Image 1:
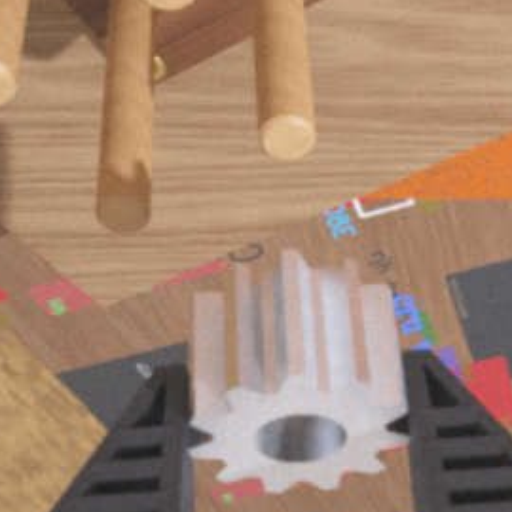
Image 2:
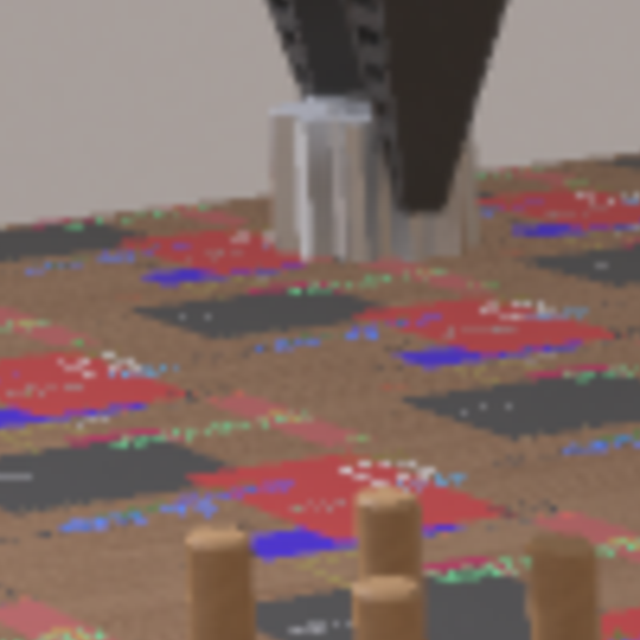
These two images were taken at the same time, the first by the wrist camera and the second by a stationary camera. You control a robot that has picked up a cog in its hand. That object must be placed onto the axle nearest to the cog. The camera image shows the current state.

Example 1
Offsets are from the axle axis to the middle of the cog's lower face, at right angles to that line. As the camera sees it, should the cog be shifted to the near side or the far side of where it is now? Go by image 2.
the far side

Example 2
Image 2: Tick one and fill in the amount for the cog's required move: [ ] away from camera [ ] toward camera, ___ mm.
Away from camera, 1 mm

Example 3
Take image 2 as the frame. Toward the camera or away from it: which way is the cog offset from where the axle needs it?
Toward
